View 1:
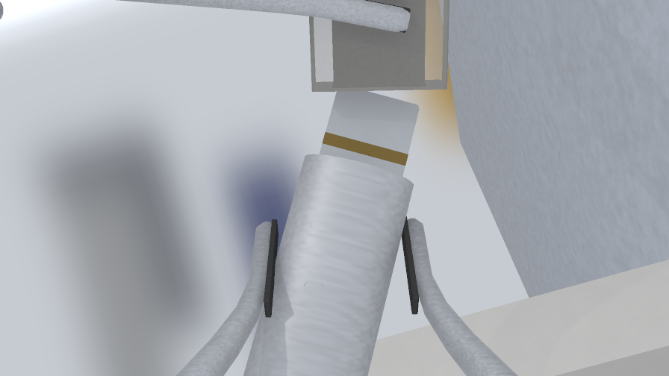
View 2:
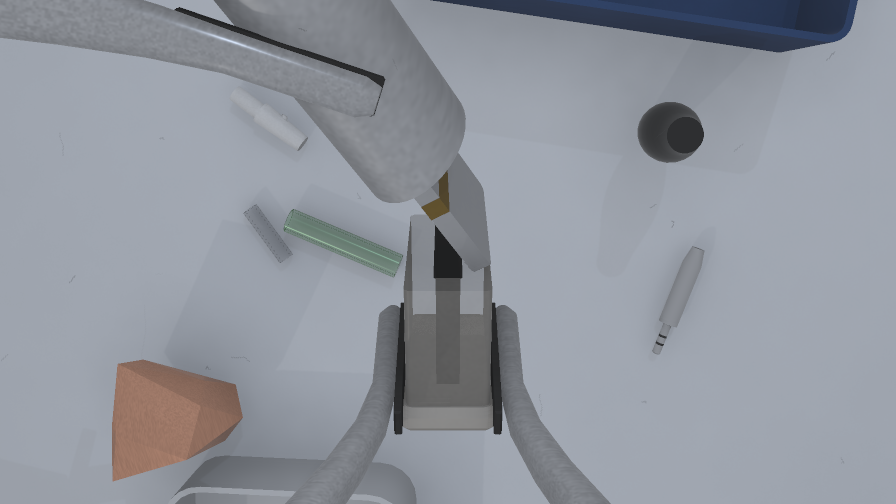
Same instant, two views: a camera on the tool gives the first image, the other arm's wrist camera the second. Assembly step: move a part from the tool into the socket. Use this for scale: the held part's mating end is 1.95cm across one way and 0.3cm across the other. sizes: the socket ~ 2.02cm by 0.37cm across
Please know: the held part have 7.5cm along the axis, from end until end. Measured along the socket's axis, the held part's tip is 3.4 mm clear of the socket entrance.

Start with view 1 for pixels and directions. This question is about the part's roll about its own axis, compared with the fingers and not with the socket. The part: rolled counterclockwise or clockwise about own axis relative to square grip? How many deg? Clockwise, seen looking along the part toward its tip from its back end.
4° clockwise
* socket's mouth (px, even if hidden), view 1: (378, 85)
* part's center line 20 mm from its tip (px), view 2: (410, 138)
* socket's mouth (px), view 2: (448, 249)
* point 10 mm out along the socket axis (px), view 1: (379, 128)

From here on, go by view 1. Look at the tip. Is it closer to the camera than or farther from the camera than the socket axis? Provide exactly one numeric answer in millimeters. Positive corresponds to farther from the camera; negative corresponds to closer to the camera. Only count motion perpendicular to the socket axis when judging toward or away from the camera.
4.9

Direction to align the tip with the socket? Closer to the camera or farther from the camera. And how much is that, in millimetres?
4.9 mm closer
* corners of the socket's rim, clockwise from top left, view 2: (437, 224), (458, 224), (460, 276), (435, 276)
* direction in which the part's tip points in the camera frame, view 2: [0.51, 0.64, 0.57]
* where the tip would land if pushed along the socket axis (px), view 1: (378, 81)

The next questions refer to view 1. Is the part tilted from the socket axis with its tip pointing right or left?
right

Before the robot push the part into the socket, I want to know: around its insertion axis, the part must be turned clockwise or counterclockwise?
Counterclockwise

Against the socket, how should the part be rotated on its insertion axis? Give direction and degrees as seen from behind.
Anticlockwise 3°
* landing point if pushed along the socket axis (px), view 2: (478, 249)
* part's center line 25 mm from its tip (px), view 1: (352, 197)
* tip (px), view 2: (479, 229)
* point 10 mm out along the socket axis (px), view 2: (448, 189)

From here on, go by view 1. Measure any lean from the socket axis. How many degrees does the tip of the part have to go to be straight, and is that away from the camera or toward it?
32°, toward the camera

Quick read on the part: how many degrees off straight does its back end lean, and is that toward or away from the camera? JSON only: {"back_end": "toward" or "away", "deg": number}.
{"back_end": "toward", "deg": 32}
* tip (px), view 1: (378, 96)

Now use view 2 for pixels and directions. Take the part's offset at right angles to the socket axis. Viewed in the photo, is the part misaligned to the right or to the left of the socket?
Right

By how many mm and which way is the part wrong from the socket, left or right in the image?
4.9 mm right
